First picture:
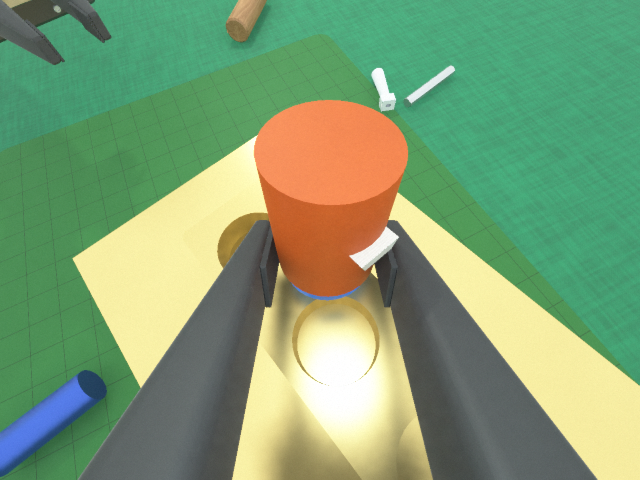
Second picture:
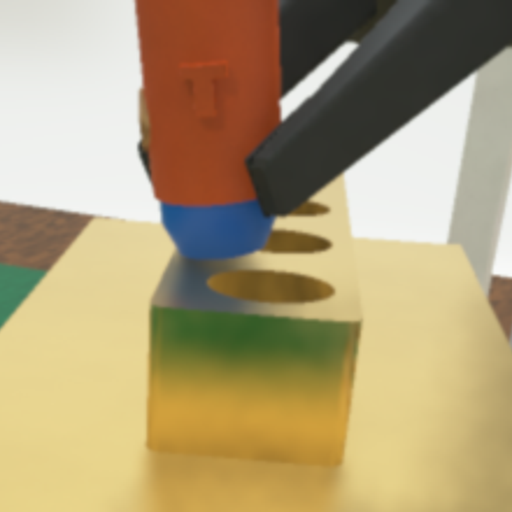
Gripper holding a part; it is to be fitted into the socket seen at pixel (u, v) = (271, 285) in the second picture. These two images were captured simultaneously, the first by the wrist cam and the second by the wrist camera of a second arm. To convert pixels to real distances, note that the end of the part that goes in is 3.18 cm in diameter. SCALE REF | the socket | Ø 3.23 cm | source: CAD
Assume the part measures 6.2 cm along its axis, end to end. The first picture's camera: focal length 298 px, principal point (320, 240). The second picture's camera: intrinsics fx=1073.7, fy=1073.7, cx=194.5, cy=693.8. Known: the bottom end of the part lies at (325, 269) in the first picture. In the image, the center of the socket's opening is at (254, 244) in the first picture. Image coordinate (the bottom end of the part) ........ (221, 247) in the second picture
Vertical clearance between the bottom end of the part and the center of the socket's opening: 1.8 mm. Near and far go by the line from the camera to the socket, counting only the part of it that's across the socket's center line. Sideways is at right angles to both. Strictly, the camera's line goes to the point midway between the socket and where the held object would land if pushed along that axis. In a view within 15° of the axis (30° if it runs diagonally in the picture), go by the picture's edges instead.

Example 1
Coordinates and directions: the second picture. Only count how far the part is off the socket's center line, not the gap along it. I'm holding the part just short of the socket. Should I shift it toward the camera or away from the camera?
I should shift it toward the camera.
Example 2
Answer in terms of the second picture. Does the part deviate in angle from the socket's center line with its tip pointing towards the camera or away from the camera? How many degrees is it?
2.7 degrees away
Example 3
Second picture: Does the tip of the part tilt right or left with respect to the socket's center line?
right
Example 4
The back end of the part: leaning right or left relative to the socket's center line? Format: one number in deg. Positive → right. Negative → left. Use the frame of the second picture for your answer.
-7.5
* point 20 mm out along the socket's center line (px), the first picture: (239, 222)
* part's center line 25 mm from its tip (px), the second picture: (215, 146)
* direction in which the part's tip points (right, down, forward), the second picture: [0.08, 0.79, 0.60]
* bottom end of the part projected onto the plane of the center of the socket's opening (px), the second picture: (221, 254)
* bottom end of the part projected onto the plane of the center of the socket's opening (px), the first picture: (326, 271)
